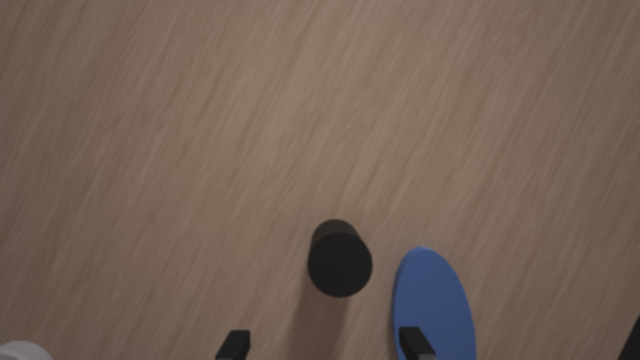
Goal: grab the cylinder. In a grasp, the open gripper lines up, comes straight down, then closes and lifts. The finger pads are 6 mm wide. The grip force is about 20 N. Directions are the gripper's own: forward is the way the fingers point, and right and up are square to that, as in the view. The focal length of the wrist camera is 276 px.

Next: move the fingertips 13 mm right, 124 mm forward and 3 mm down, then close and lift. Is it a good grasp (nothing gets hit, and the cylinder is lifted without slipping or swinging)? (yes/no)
yes

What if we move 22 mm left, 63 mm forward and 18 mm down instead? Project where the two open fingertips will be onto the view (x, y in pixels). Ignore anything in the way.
[242, 313] and [340, 311]

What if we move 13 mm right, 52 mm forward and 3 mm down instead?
[292, 296] and [396, 293]
